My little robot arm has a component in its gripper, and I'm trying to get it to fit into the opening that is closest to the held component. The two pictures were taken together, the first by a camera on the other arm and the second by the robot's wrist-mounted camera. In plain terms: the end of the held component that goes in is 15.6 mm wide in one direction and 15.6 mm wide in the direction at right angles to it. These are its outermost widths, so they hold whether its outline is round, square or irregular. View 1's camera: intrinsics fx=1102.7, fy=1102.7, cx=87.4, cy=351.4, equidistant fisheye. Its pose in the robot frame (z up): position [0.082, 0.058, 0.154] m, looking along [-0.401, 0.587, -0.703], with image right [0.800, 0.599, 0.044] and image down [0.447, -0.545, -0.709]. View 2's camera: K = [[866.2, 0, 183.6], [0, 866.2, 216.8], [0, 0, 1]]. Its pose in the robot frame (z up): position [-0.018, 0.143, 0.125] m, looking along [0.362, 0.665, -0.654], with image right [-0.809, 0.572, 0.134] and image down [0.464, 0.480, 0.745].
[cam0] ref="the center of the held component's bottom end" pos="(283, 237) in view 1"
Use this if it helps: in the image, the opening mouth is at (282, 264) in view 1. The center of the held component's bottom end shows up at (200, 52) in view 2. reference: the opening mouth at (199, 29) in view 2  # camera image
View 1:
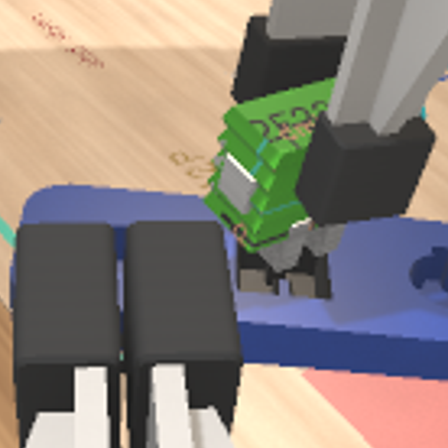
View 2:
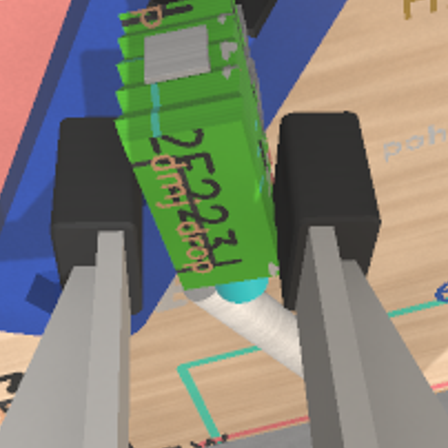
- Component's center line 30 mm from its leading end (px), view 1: (320, 120)
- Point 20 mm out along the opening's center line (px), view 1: (298, 185)
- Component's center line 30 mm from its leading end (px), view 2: (208, 201)
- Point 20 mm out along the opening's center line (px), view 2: (219, 111)
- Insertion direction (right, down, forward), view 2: [-0.13, -0.74, 0.65]
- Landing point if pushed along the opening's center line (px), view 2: (192, 19)
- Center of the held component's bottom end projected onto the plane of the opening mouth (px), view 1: (276, 269)
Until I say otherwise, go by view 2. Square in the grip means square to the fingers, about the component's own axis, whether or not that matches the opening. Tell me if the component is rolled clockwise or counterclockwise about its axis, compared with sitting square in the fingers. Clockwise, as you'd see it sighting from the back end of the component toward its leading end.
Counterclockwise
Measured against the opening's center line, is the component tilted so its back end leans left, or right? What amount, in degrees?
Left, 6°
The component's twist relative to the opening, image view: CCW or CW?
CCW
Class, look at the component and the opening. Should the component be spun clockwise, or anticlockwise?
clockwise
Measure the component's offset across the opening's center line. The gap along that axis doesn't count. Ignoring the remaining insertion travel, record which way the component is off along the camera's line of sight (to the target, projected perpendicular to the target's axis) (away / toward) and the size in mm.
Toward, 2.2 mm
